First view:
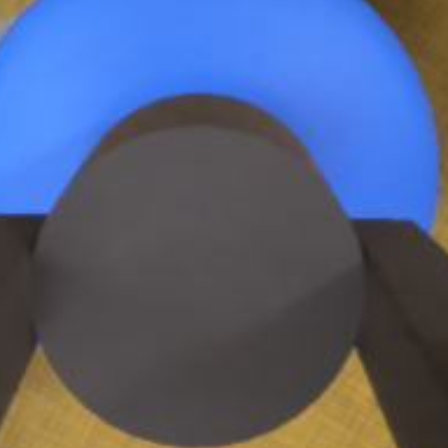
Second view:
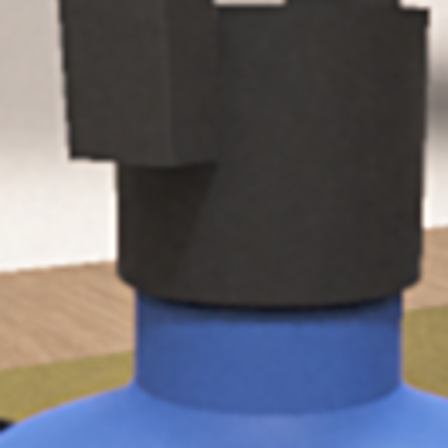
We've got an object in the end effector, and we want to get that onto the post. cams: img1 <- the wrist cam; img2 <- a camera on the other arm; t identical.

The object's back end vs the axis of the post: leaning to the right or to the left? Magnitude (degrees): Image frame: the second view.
0 degrees
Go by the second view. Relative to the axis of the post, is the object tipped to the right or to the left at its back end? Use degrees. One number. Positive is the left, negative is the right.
0
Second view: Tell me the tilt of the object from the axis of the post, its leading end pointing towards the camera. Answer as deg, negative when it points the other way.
0
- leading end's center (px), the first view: x=200, y=219
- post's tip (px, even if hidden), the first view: x=200, y=217
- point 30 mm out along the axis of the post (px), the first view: x=198, y=303
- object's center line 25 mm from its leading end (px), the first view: x=198, y=288
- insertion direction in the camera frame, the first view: [-0.03, -0.13, 0.99]
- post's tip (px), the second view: x=268, y=285
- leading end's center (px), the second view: x=269, y=274
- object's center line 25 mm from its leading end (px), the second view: x=270, y=17
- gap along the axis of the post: 1 mm
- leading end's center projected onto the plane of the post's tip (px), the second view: x=269, y=285
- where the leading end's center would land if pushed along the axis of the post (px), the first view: x=200, y=216
